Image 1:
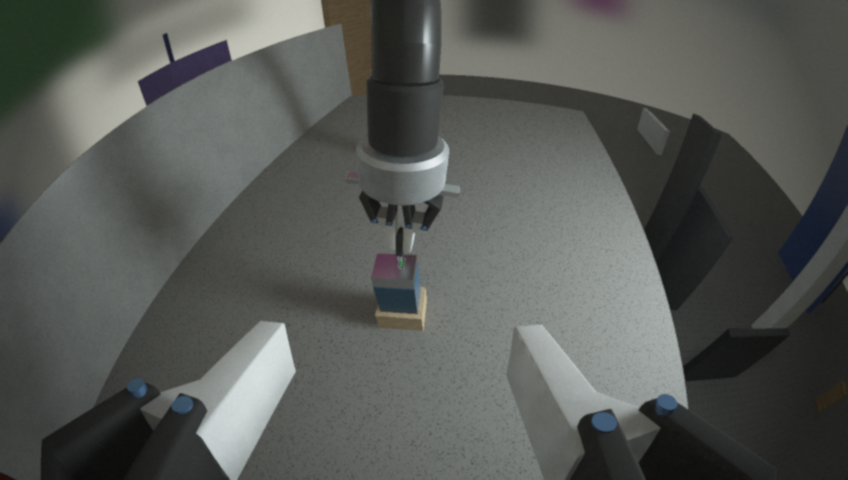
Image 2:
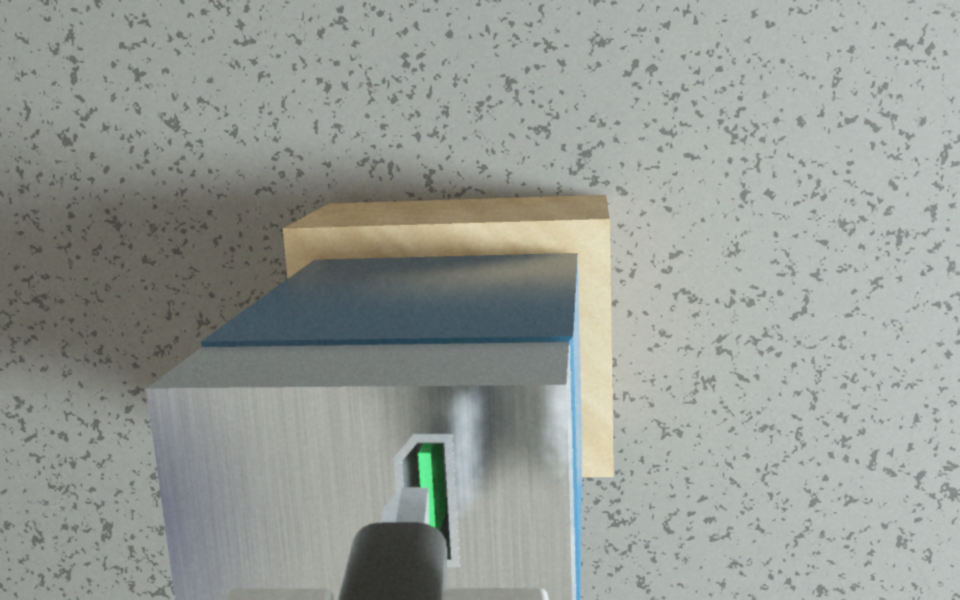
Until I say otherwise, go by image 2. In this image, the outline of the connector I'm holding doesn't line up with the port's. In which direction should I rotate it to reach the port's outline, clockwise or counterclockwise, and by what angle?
Counterclockwise, 3°.
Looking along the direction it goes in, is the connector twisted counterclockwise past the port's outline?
No.
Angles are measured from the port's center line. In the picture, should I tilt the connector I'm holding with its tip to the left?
No
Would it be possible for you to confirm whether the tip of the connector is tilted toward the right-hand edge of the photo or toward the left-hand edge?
It is tilted toward the left-hand edge.
